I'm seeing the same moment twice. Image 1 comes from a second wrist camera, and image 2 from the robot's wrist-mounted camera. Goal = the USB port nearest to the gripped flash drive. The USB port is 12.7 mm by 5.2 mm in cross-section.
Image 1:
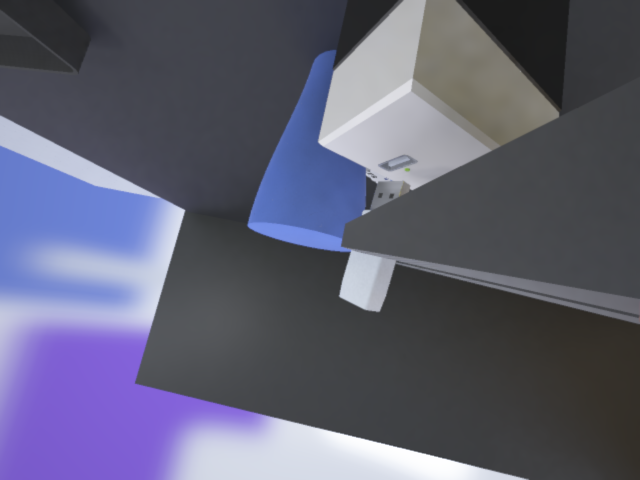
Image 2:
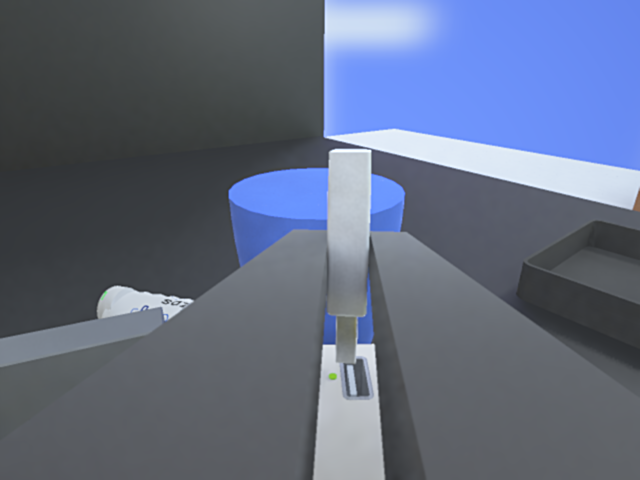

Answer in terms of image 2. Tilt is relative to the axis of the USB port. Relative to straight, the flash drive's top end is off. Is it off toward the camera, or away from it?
away
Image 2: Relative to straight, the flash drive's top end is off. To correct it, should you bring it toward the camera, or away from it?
toward
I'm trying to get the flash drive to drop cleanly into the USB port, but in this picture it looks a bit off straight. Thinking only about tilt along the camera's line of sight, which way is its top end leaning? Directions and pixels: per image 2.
Away from the camera
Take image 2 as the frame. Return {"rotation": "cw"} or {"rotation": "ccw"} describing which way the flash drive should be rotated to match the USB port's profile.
{"rotation": "ccw"}
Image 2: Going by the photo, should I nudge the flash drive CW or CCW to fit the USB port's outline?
Nudge it 8° CCW.
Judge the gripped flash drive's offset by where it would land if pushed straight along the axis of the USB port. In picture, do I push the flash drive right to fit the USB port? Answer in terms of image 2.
Yes
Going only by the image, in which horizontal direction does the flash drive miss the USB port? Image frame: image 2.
Leftward
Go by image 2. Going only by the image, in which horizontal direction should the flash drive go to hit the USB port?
Rightward
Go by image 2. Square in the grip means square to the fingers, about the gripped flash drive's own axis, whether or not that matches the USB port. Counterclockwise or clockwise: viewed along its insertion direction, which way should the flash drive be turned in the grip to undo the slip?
It should be turned counterclockwise in the grip.
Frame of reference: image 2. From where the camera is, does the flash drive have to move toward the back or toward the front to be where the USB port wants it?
front
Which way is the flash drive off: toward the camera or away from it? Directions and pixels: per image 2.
Away from the camera, 1.8 mm.
